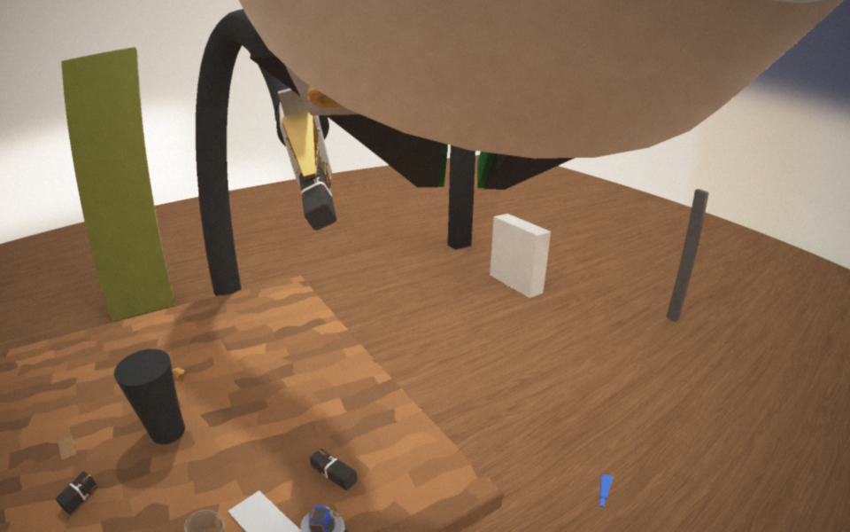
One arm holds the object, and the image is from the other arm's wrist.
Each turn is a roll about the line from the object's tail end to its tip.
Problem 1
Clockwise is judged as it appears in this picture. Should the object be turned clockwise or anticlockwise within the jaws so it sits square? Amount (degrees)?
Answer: clockwise, 14°
